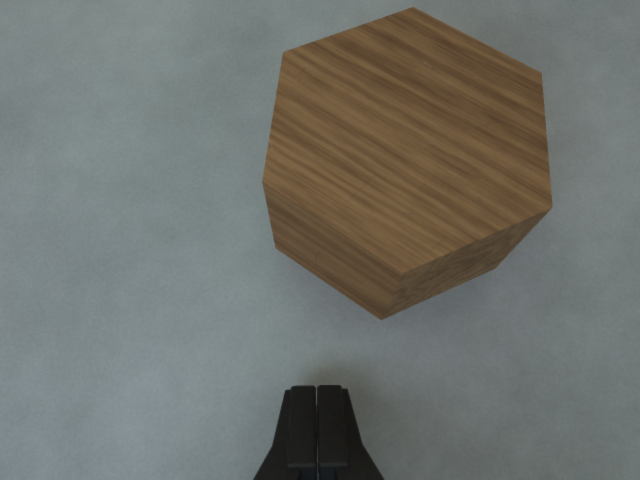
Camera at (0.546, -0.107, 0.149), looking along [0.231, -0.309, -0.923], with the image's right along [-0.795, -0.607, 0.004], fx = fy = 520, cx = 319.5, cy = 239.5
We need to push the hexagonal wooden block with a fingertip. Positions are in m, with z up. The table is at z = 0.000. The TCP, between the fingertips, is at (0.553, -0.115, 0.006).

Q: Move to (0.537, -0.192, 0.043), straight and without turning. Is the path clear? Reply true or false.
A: false

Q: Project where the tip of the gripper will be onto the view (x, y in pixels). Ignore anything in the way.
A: (570, 171)

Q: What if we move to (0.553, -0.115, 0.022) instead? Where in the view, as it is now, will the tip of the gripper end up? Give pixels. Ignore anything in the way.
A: (316, 407)

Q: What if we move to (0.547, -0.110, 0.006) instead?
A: (319, 445)
